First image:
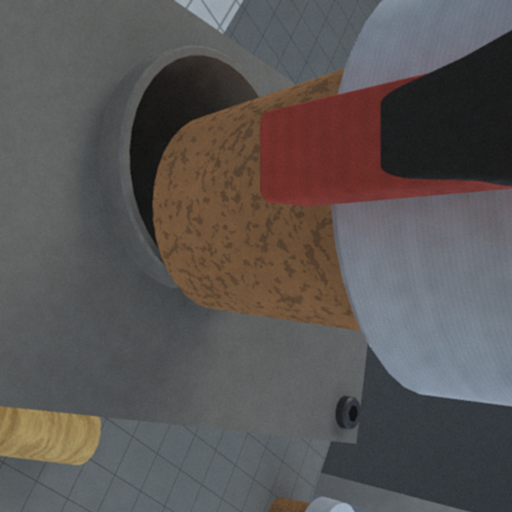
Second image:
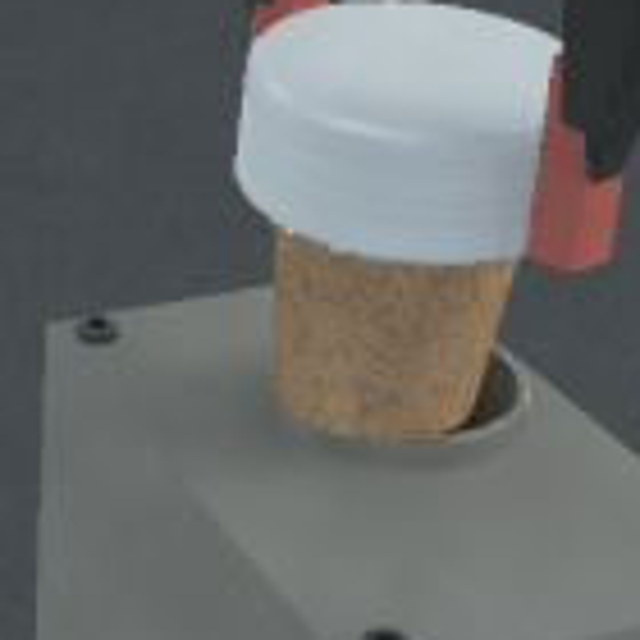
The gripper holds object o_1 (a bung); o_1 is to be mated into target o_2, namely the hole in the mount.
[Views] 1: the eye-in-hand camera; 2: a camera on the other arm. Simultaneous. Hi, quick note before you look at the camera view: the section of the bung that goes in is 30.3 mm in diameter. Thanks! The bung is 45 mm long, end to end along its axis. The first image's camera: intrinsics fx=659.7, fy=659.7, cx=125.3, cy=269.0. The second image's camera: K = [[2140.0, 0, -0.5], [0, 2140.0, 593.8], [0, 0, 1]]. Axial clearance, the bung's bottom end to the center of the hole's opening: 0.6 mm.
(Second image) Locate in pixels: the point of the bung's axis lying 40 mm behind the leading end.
[419, 102]

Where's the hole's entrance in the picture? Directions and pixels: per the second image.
[401, 376]

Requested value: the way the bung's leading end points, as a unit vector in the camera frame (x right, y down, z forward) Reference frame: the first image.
[-0.68, 0.01, 0.74]

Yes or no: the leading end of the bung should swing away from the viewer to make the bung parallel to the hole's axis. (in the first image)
yes

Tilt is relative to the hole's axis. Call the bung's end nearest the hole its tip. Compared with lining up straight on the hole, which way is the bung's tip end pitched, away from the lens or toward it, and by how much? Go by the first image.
Toward the lens, 2°

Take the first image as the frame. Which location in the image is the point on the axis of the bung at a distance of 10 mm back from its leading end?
[281, 208]

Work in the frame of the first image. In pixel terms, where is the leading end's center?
[220, 213]

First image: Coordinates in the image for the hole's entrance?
[213, 168]

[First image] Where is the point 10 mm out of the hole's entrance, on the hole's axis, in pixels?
[272, 159]

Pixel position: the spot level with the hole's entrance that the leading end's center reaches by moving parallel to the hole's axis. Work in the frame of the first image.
[217, 213]

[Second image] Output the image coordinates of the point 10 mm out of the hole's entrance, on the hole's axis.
[411, 309]

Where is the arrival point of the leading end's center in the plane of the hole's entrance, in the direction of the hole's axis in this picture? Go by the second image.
[371, 390]

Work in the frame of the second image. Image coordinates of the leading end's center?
[371, 386]
